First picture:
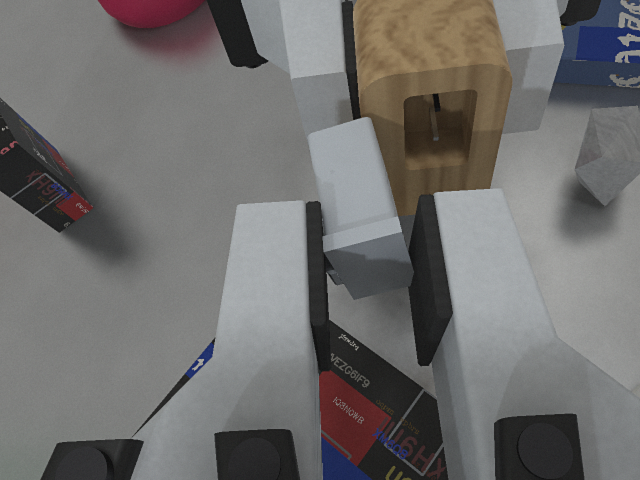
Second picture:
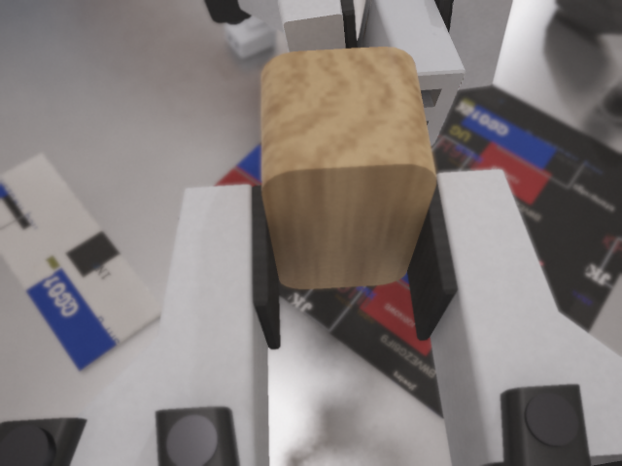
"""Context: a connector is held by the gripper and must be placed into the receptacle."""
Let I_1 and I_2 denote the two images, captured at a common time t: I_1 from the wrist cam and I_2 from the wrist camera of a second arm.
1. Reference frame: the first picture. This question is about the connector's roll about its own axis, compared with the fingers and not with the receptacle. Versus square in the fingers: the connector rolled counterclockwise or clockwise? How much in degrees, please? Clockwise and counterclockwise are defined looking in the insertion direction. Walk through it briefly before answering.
Across its leading end, its midline runs from [320, 164] to [379, 147]
Square in the fingers, that would run from [319, 160] to [380, 151]
So it's rolled about 12° counterclockwise
Final answer: 12° counterclockwise

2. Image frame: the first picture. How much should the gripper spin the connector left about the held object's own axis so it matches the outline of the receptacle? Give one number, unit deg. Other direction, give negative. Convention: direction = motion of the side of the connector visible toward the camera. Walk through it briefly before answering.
Across its leading end, its midline runs from [320, 164] to [379, 147]
Matched to the receptacle, that would run from [319, 162] to [380, 149]
So it's rolled about 7° left
Final answer: -7

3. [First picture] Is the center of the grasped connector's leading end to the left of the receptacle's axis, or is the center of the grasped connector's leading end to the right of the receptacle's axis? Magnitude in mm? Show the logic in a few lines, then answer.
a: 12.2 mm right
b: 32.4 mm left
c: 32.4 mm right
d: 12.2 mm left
Leading end at [349, 156], receptacle at [438, 133]
Gap along the axis ≈ 0.9 mm
Pushed straight in, it lands at [349, 150]
Its miss has a component of 90.0 px left
Scale that way ≈ 7.39 px/mm
Offset = 90.0 / 7.39 = 12.2 mm
Final answer: d

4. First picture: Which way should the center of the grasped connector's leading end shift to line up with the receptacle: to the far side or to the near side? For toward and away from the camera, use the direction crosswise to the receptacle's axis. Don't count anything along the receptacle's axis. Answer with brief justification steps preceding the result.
The first picture: leading end at [349, 156], receptacle at [438, 133]
The second picture: leading end at [420, 114], receptacle at [331, 117]
Let g be the gap along the axis, d the offset away from the first picture's camera, and s the offset to the right in the first picture
s ≈ -12.2 mm
In the first picture it looks 0.7 mm out along the axis: 0.78 g + 0.62 d + 0.06 s = 0.7
In the second picture it looks -0.8 mm out along the axis: 0.77 g - 0.63 d + 0.06 s = -0.8
Solving: g = 0.9 mm, d = 1.2 mm
Final answer: near side

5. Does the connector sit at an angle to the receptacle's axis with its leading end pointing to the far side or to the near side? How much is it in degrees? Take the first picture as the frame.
2° to the near side

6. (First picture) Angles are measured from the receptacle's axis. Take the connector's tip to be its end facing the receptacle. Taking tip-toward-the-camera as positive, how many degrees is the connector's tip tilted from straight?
2 degrees

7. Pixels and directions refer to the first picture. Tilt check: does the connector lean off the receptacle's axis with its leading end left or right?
left

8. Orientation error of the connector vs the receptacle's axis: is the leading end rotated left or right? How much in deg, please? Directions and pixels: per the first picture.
7° left

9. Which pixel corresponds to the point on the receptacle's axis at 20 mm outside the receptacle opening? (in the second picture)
[322, 11]

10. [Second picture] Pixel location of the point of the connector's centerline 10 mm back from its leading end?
[401, 62]

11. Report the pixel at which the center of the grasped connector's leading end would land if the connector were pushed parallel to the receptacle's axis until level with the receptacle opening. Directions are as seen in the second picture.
[421, 120]

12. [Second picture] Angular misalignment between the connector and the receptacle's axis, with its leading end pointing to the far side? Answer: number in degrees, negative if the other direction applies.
-1

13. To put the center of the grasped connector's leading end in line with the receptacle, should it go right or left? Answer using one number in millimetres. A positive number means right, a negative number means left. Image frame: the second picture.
-11.7

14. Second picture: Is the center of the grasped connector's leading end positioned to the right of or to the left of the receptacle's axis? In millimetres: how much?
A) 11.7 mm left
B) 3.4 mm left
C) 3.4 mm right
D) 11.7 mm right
D
